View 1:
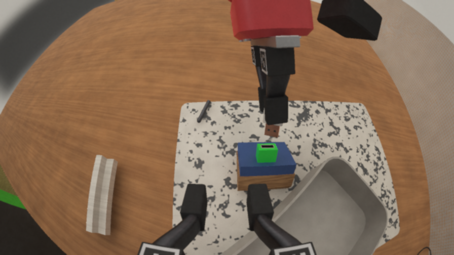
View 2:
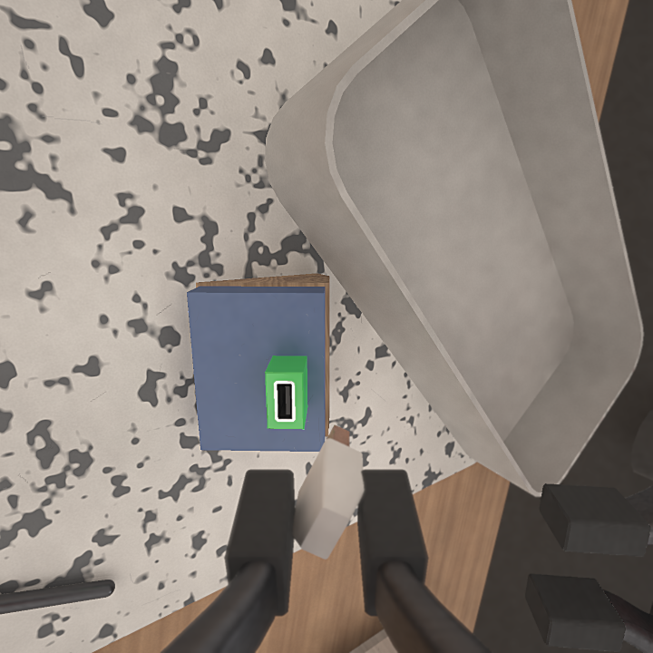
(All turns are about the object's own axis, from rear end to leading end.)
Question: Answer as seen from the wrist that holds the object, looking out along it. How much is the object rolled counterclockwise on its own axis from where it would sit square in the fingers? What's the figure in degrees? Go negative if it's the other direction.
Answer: -25
